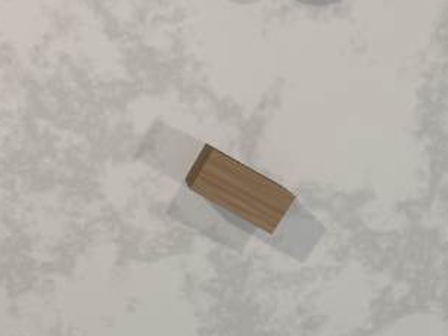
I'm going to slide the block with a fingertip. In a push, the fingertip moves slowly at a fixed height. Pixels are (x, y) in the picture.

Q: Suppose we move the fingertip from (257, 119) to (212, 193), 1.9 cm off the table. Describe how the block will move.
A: It slides, and turns counterclockwise by about 55° (seen from above).

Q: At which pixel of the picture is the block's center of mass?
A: (237, 187)

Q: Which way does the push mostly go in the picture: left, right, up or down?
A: down
